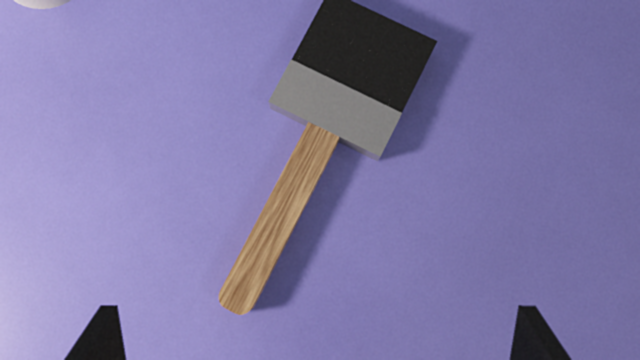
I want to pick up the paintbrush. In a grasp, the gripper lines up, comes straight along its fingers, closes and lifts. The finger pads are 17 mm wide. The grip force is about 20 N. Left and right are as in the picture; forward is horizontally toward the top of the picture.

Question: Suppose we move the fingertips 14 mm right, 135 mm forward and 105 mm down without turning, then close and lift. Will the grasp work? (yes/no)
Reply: no

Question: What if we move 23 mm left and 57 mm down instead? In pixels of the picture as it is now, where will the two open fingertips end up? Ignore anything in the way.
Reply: (118, 312) and (386, 312)

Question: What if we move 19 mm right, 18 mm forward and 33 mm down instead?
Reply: (228, 258) and (531, 258)

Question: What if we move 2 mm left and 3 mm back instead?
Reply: (113, 347) and (504, 347)
